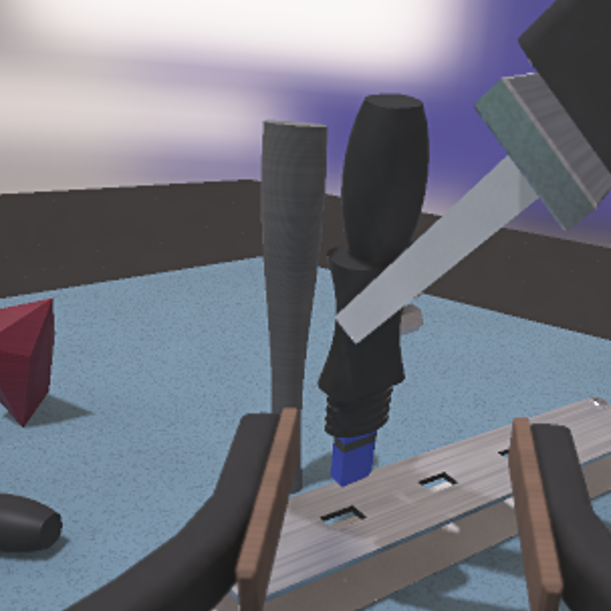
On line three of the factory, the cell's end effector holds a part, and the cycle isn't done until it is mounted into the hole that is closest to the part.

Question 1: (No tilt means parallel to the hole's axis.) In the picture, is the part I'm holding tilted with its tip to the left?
No
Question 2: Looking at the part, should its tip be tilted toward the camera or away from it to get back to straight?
toward
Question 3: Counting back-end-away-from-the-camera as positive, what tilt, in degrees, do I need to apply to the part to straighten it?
5 degrees
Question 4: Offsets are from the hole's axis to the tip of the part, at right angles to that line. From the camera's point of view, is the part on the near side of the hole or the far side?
The far side.
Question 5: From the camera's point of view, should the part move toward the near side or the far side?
Toward the near side.
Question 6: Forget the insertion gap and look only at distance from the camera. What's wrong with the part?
Too far from the camera.
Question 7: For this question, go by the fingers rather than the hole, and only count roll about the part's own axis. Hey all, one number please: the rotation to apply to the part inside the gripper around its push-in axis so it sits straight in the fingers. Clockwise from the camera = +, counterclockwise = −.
-29°
